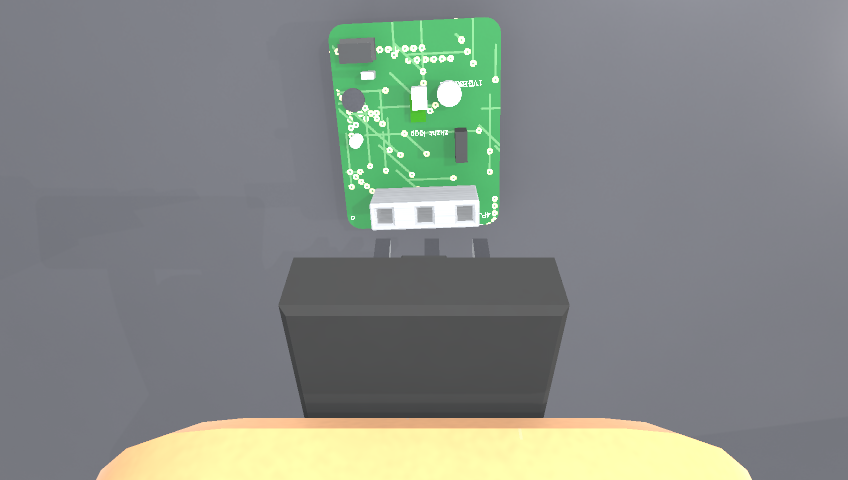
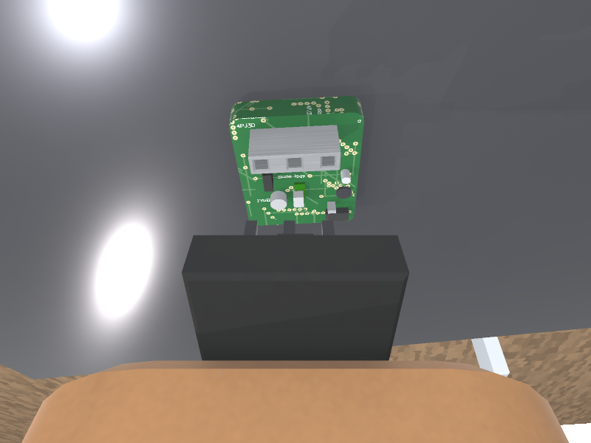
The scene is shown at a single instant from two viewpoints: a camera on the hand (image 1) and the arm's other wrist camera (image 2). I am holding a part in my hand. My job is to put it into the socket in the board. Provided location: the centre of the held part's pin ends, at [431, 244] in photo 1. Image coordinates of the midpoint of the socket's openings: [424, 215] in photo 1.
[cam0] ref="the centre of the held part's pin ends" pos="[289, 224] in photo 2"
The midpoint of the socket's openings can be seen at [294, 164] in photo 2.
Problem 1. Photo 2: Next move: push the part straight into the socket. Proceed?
No. Tilt the part's rear end 14° farther from the camera, pivoting on its leading end. Turn it 3° counterclockwise, as seen from its rear end. Move the part 2.3 mm right and 1.9 mm closer to the camera. Then guide it straight in.
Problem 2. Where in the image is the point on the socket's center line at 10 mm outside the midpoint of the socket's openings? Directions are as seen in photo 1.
[423, 227]
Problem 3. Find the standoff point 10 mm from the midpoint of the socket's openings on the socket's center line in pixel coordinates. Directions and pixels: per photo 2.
[295, 184]
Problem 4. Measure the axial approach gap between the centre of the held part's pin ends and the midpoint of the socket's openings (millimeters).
26.0 mm
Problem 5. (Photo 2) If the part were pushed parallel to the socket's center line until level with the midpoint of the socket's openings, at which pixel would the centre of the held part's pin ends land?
[288, 168]
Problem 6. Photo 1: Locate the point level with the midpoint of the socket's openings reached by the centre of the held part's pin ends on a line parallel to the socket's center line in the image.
[432, 209]
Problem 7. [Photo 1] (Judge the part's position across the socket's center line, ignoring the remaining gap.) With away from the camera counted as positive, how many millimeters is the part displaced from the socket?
-2.0 mm
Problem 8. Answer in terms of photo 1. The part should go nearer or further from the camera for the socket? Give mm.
Further, 2.0 mm.
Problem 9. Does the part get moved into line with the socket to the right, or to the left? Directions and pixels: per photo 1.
left
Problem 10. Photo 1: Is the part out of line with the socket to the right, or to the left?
right
